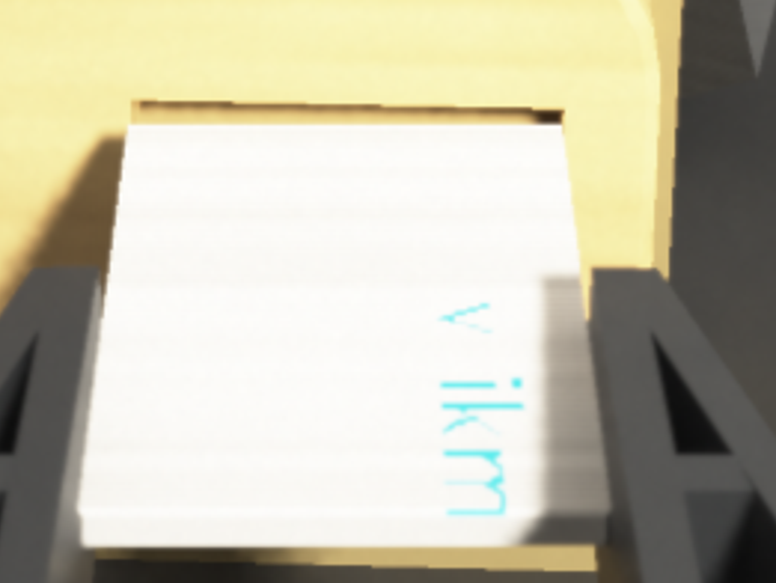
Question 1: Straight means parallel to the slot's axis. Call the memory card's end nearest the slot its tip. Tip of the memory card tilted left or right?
Left
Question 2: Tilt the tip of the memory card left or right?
Right
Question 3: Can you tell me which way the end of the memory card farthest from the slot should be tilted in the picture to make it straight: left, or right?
Left
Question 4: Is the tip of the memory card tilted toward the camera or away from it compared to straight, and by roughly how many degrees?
Toward the camera, 3.4°
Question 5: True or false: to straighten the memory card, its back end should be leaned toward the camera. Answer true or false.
true
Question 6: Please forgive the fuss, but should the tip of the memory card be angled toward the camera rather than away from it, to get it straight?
No
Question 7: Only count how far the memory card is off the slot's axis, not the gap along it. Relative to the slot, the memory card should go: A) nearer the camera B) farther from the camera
B
